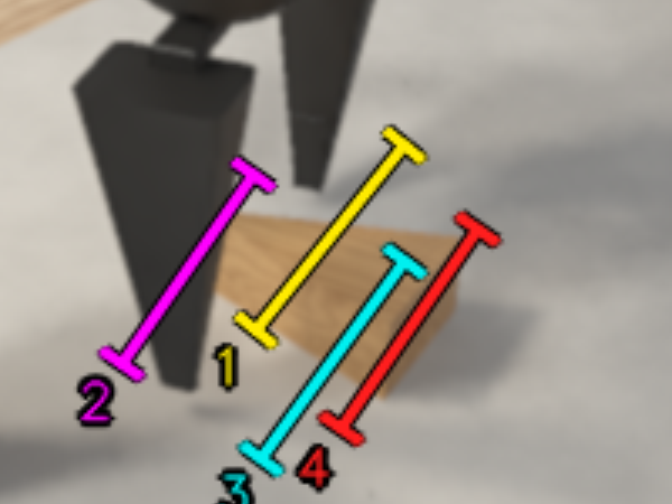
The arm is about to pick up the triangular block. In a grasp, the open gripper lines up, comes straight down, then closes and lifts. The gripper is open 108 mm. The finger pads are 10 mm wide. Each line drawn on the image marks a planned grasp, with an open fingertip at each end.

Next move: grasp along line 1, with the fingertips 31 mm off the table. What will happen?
A finger catches its edge, and pushes it aside.
